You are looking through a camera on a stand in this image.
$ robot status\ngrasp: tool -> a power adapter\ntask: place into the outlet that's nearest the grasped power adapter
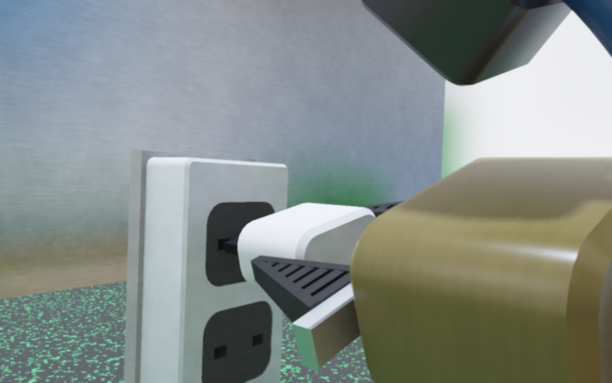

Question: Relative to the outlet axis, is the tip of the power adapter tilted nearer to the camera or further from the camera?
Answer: further
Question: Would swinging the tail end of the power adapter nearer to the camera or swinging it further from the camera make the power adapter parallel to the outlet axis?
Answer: further
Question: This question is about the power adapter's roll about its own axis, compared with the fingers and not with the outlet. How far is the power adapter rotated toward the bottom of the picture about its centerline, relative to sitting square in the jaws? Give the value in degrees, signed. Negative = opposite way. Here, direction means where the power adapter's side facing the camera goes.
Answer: -5
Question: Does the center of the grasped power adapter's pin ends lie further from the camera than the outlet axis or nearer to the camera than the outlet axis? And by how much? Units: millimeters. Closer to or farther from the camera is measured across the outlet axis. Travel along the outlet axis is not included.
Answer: 0.5 mm further
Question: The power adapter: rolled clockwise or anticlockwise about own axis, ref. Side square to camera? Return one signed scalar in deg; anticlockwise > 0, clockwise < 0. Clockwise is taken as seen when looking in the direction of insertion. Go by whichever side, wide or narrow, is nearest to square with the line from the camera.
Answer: +24
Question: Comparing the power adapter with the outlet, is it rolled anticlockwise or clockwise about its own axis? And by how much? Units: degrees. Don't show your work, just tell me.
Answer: 14° anticlockwise
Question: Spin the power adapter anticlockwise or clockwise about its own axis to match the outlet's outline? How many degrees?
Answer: 14° clockwise
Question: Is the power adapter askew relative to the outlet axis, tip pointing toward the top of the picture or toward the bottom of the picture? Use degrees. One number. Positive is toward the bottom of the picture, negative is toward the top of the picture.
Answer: -1
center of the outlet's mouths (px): [243, 242]
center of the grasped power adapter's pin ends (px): [251, 237]
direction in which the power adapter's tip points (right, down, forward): [-0.71, -0.04, 0.70]
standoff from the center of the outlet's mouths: 3.6 mm
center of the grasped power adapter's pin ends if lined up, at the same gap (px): [249, 243]
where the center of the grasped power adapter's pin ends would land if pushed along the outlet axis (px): [245, 236]
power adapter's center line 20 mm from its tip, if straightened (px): [290, 242]
